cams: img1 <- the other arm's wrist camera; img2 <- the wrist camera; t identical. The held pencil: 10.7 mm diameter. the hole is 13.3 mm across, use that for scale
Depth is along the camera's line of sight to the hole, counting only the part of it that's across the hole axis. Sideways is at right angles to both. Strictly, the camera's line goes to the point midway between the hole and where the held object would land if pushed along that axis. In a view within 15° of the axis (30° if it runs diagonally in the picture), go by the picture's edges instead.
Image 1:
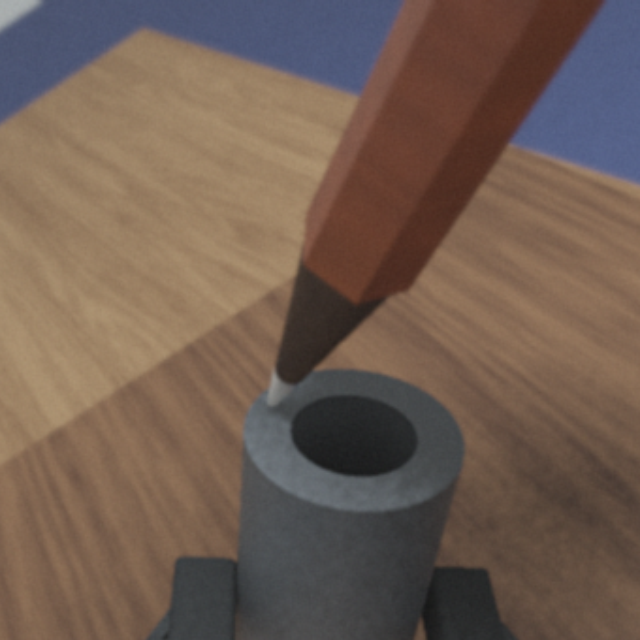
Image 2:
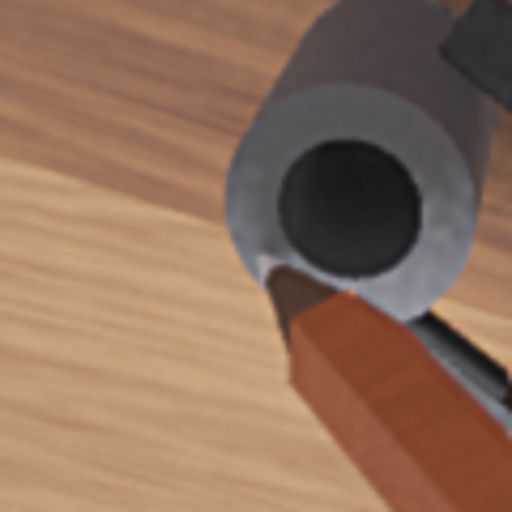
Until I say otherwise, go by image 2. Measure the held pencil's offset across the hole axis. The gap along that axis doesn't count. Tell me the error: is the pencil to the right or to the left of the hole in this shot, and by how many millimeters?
To the left, 5 millimeters

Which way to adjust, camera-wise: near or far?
Near.

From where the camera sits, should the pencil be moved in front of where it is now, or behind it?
in front

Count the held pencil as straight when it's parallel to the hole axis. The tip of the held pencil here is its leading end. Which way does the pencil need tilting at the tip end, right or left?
Right
